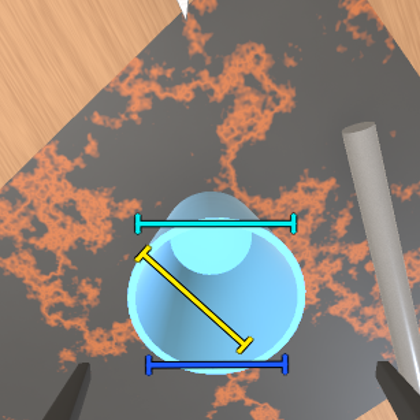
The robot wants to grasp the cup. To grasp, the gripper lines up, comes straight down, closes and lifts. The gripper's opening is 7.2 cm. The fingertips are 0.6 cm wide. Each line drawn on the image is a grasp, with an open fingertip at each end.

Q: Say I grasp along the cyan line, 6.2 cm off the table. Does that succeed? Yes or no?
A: No
